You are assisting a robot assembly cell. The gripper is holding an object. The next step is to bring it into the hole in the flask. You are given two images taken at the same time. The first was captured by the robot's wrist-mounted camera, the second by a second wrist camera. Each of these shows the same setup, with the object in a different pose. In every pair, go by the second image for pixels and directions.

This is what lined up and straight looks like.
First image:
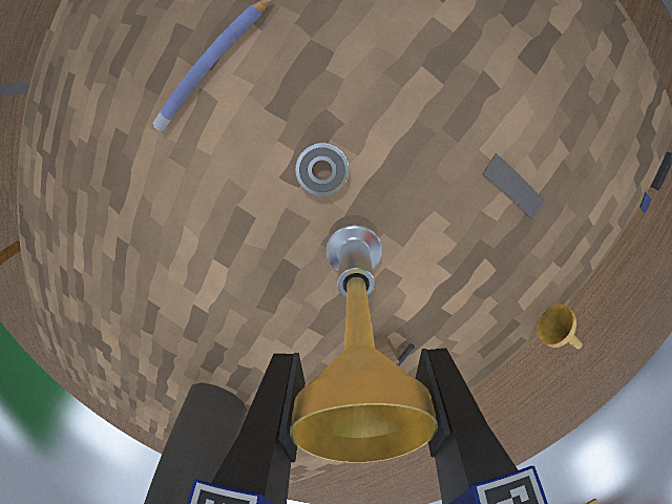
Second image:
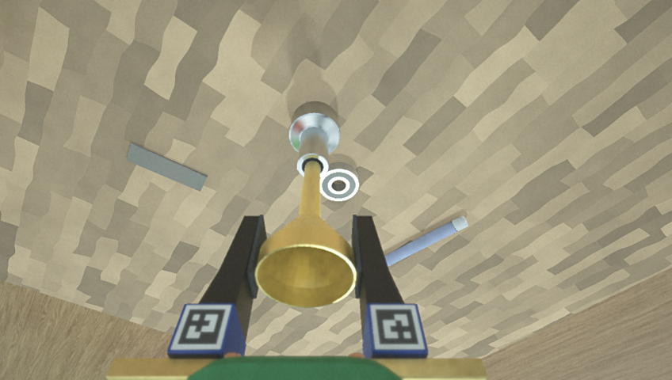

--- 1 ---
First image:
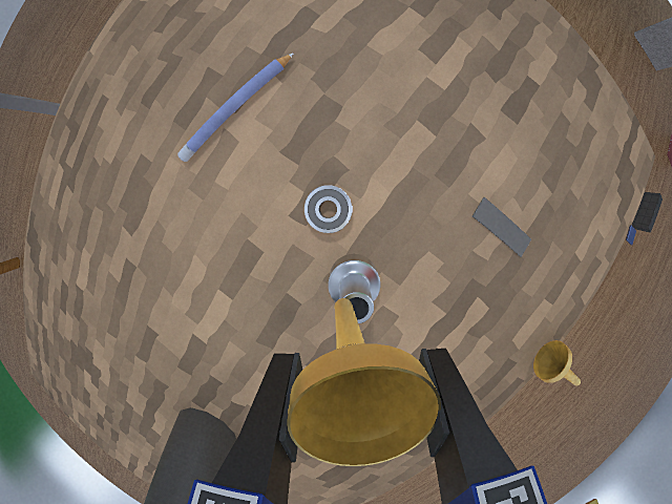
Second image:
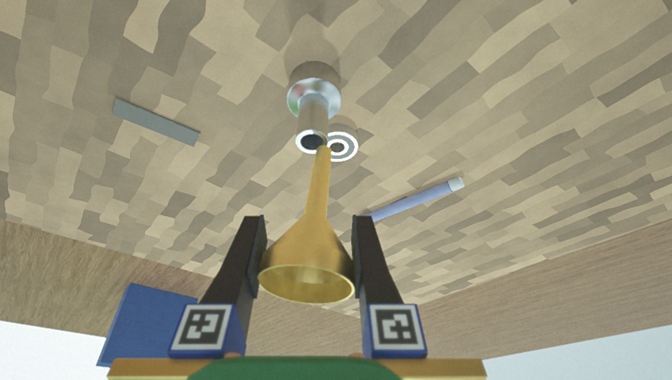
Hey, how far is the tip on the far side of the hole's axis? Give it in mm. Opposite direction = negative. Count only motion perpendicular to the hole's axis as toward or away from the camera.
3.0

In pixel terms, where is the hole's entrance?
(311, 142)

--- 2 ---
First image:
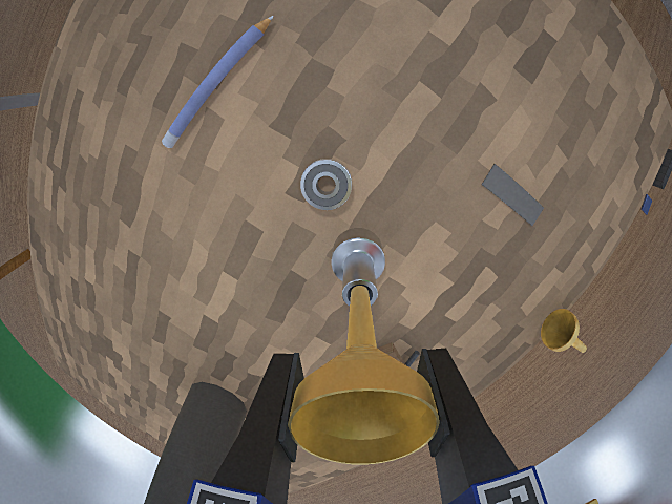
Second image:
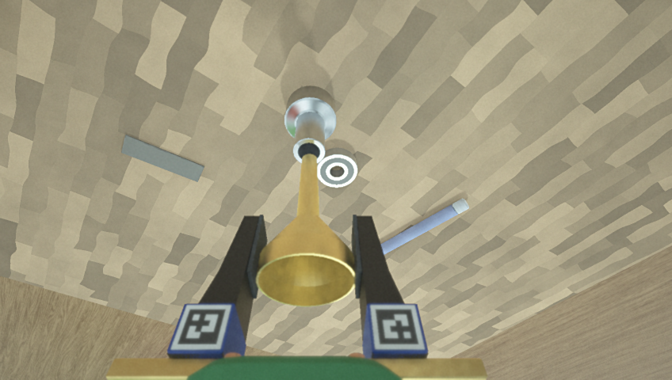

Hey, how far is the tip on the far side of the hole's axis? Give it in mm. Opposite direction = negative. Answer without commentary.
3.3

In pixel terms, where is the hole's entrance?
(309, 152)

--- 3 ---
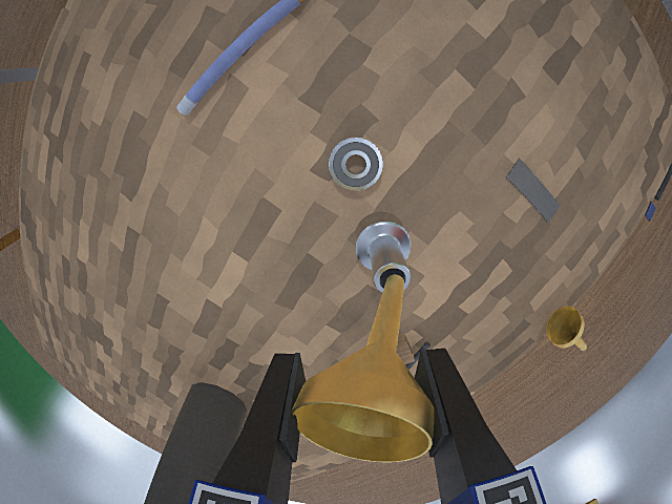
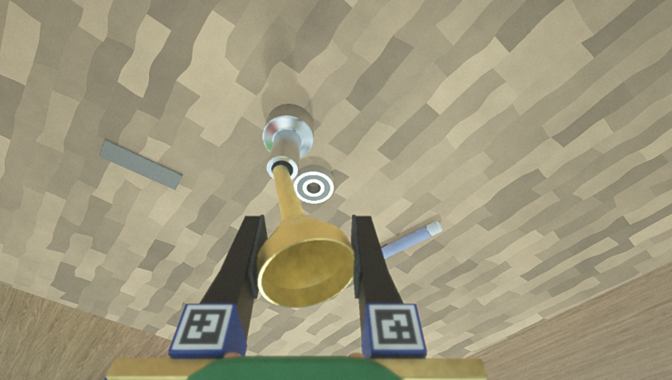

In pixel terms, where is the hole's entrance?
(282, 169)
